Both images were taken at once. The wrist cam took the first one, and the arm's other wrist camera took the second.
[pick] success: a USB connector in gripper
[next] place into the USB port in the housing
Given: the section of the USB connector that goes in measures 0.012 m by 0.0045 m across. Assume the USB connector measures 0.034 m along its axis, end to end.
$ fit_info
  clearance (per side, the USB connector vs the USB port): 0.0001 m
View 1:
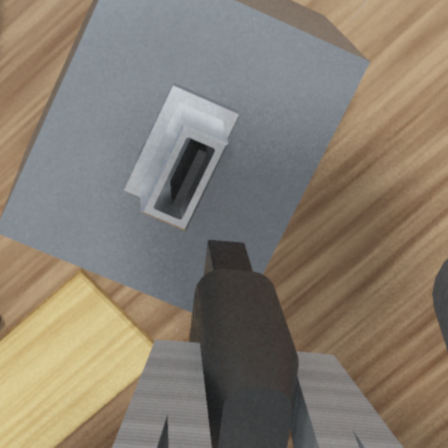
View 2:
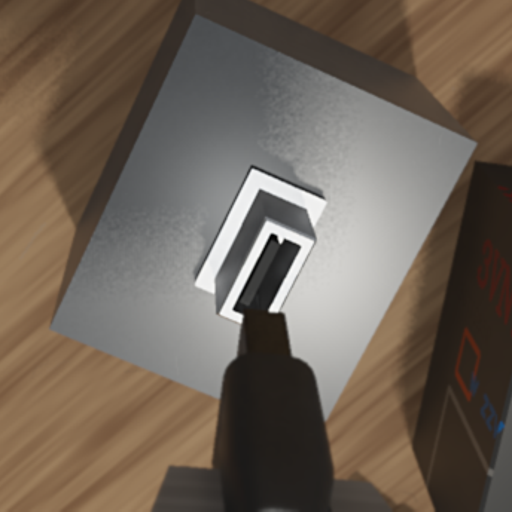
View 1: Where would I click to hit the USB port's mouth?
(184, 178)
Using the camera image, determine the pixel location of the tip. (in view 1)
(220, 287)
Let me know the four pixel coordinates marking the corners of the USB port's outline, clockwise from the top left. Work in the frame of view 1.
(187, 136), (216, 149), (181, 220), (152, 208)
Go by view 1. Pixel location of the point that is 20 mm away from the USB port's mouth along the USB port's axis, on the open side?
(190, 229)
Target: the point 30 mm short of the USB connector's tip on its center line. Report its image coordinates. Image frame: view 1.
(248, 419)
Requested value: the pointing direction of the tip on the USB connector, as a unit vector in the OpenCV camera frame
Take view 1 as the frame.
[-0.06, -0.19, 0.98]
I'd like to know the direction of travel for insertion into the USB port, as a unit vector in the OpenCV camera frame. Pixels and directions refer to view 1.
[-0.04, -0.22, 0.97]
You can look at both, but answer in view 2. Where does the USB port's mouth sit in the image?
(266, 278)
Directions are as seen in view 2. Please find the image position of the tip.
(257, 360)
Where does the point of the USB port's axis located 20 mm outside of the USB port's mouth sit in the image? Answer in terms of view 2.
(278, 343)
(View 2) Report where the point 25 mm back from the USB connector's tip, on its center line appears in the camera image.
(271, 500)
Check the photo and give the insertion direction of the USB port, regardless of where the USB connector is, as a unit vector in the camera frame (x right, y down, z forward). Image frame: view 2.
[-0.02, -0.27, 0.96]
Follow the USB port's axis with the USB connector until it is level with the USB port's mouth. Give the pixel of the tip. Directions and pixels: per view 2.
(242, 255)
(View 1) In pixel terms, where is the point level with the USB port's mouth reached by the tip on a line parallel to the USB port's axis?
(205, 198)
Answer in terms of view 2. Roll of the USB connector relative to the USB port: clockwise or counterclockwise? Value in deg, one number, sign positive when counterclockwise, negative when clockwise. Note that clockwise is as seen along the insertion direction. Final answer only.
18
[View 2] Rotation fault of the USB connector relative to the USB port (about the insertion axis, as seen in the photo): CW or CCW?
CCW
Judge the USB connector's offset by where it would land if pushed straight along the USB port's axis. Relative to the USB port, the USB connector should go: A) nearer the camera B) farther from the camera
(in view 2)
B
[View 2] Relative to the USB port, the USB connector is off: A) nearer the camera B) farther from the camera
A
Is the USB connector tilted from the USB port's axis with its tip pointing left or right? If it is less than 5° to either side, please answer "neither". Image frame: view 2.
neither
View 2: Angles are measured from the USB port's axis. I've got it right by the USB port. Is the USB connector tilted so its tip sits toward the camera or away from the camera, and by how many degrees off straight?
Tip toward the camera, 2°
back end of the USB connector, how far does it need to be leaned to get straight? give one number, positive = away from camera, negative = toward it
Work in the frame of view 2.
-2°
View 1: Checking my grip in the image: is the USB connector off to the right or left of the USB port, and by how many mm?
Right, 2.7 mm
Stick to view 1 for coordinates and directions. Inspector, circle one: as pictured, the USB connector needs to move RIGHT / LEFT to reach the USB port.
Left
